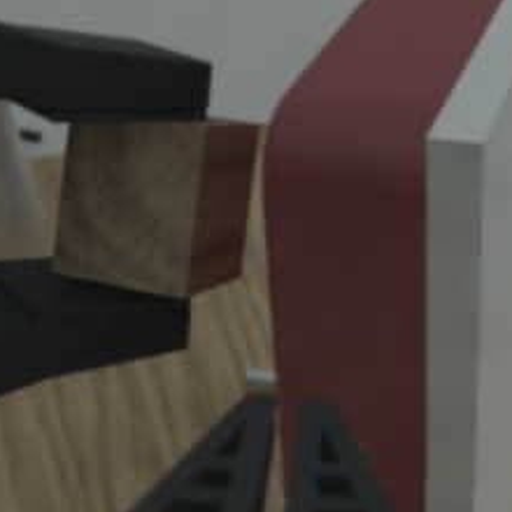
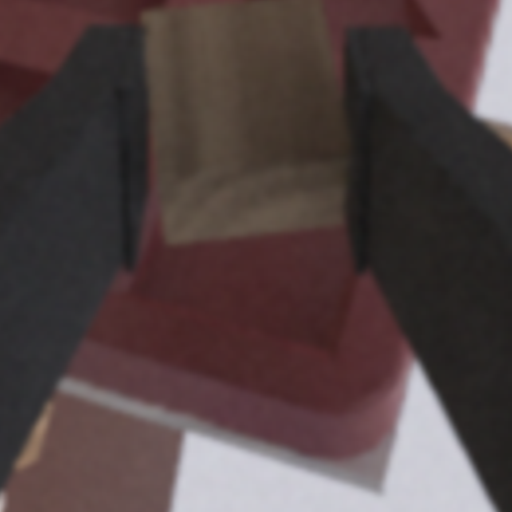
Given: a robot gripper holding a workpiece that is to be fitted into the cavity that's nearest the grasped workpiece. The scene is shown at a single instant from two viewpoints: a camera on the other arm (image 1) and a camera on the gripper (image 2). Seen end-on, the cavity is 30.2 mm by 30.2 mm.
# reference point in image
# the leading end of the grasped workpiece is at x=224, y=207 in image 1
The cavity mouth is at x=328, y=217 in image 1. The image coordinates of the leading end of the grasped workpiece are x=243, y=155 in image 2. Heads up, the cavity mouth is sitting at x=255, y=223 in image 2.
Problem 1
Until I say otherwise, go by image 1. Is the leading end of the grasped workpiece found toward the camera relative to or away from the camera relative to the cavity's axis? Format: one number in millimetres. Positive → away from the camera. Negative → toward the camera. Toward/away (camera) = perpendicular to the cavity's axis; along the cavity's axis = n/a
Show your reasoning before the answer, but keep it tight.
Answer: Image 1: leading end at x=224, y=207, cavity at x=328, y=217
Image 2: leading end at x=243, y=155, cavity at x=255, y=223
Let g be the gap along the axis, d the offset away from image 1's camera, and s the offset downward in image 1
s ≈ 0.5 mm
In image 1 it looks 15.1 mm out along the axis: 0.96 g - 0.29 d = 15.1
In image 2 it looks 9.6 mm out along the axis: 0.46 g + 0.88 d - 0.15 s = 9.6
Solving: g = 16.5 mm, d = 2.4 mm
So: 2.4
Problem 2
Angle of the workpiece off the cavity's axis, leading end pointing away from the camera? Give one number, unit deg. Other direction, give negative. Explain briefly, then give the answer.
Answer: Leading end at x=224, y=207
20 mm back along its center line: x=100, y=185
If it were straight, that would be at x=103, y=189
The difference has a component of 3.3 px toward the camera
At about 3.02 px/mm, that's 3.3 / 3.02 = 1.1 mm
Its rear end leans asin(1.1 / 20) = 3° that way, so its leading end points away from the camera
So: 3
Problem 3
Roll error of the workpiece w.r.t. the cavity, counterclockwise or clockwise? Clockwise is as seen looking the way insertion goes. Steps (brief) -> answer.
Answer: Across its leading end, its midline runs from x=214, y=287 to x=235, y=124
Matched to the cavity, that would run from x=226, y=275 to x=222, y=133
So it's rolled about 25° counterclockwise
So: counterclockwise
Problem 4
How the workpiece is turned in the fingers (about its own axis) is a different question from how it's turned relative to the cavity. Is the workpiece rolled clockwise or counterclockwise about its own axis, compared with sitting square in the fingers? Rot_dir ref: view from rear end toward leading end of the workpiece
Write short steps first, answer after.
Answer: Across its leading end, its midline runs from x=214, y=287 to x=235, y=124
Square in the fingers, that would run from x=218, y=285 to x=231, y=125
So it's rolled about 7° counterclockwise
So: counterclockwise
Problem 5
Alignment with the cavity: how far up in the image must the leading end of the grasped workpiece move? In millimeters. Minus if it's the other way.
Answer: 0.5
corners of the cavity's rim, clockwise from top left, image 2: x=194, y=117, x=377, y=165, x=324, y=345, x=126, y=285
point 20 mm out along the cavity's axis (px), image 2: x=249, y=156
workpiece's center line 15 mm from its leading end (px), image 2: x=242, y=101
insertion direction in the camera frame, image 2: [0.06, 0.63, 0.77]
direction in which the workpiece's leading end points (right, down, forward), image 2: [0.02, 0.59, 0.80]
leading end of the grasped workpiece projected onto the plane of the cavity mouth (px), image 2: x=248, y=210
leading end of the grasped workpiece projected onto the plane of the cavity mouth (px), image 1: x=332, y=221
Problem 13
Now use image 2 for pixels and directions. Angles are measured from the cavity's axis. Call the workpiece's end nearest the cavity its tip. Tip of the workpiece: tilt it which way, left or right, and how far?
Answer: 2° to the right
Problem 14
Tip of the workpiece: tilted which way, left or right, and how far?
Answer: 2° to the left
